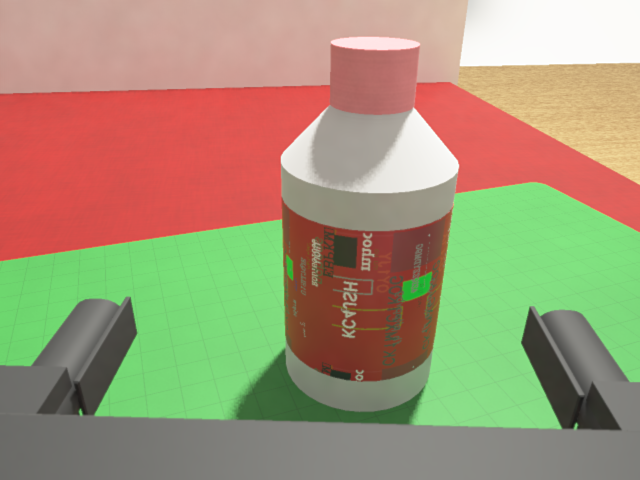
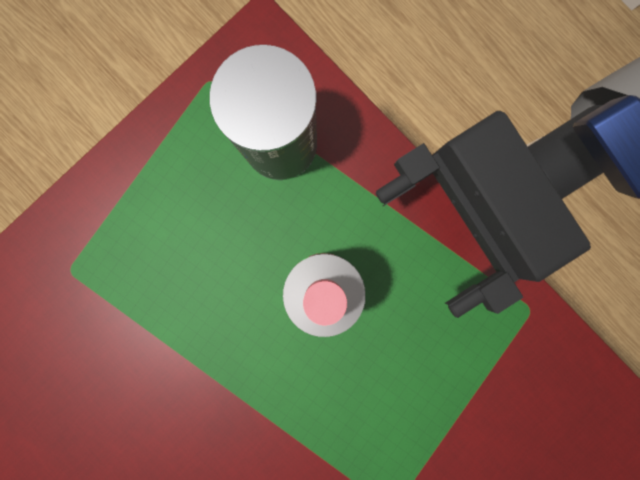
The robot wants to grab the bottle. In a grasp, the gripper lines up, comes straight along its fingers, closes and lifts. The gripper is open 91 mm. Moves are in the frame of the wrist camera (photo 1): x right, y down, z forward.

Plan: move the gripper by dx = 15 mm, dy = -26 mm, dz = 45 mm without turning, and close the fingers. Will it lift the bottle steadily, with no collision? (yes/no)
no

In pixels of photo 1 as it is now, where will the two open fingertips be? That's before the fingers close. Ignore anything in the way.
(231, 214) and (518, 220)
